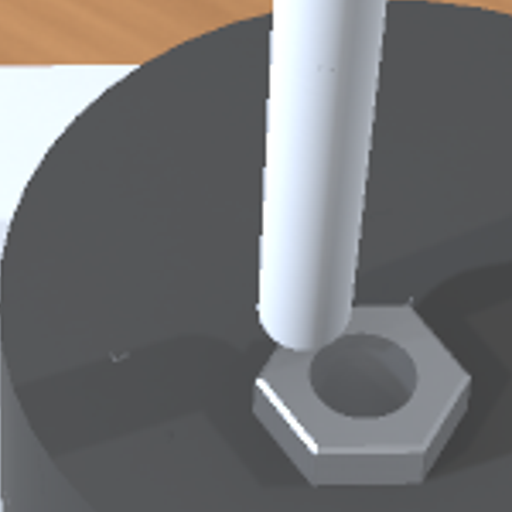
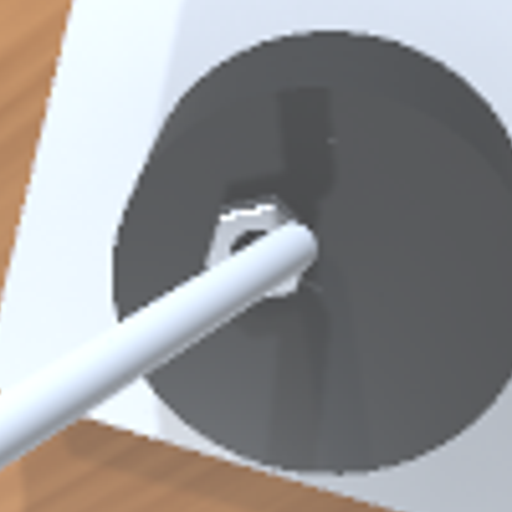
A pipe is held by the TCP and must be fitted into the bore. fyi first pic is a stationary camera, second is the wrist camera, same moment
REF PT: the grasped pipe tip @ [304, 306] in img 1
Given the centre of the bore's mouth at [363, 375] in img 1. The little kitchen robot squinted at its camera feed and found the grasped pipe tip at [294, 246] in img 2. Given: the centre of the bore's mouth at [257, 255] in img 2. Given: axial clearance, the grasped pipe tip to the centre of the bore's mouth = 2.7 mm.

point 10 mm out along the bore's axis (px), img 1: [371, 290]
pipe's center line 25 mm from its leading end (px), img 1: [314, 188]
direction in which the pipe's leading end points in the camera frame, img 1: [0.00, 0.32, 0.95]
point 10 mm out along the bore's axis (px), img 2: [250, 285]
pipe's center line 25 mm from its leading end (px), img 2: [216, 295]
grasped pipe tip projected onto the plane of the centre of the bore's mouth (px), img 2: [295, 239]
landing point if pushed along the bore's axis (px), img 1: [303, 329]

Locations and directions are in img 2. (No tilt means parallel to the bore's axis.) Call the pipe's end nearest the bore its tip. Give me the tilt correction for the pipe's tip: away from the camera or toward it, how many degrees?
Toward the camera, 3.7°

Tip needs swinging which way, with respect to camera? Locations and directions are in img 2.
Toward the camera.

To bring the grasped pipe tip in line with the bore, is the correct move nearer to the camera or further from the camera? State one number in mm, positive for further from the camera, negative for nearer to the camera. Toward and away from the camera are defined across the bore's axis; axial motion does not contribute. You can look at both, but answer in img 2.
3.9

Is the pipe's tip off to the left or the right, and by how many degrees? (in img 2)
The right, 19.9°

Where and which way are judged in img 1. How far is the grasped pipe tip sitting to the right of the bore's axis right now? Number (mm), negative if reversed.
-4.8

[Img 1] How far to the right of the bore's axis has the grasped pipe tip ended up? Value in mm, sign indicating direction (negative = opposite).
-4.8

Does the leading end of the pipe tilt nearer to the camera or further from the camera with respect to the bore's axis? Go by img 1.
further

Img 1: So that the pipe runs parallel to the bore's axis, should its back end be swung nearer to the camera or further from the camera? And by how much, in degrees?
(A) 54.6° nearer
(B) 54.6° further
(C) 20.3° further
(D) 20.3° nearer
C
